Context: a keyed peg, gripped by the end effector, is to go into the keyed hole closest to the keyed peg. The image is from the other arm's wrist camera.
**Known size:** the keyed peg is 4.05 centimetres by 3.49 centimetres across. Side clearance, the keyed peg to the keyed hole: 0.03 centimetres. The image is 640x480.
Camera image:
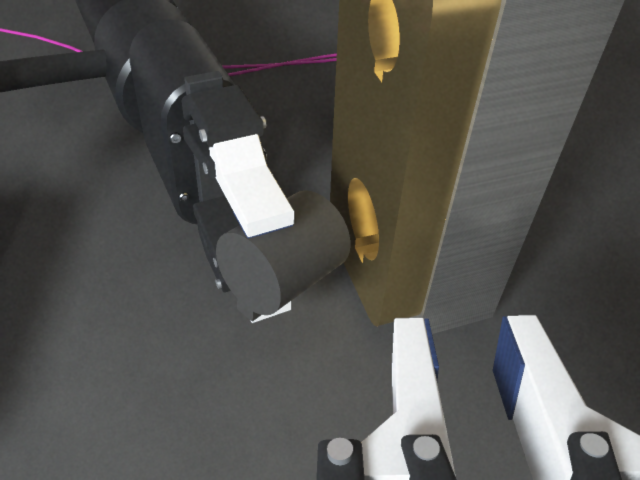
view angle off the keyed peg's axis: 52 degrees

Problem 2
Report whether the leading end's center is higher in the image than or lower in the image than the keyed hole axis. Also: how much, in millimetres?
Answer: 0.0 mm

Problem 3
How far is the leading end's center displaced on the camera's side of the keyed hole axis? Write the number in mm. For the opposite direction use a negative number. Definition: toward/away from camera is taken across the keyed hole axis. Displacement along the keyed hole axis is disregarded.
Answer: 0.0

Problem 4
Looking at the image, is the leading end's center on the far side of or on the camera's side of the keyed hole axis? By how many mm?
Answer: 0.0 mm
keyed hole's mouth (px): (362, 219)

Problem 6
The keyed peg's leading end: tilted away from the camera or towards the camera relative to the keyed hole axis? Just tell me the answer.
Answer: away

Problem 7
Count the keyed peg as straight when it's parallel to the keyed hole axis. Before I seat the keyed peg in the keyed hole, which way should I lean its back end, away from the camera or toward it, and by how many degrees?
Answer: Away from the camera, by 27 degrees.
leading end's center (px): (317, 229)
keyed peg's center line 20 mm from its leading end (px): (284, 251)

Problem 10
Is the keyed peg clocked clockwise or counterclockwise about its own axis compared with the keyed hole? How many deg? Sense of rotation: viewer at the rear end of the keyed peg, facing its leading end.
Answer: 1 degree counterclockwise

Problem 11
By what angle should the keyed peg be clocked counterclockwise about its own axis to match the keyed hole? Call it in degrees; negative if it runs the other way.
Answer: -1
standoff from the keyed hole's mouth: 20.0 mm
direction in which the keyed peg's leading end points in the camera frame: [0.66, -0.44, 0.61]
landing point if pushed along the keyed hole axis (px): (362, 219)

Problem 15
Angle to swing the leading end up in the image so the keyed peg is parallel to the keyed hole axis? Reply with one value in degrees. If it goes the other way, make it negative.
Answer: -16
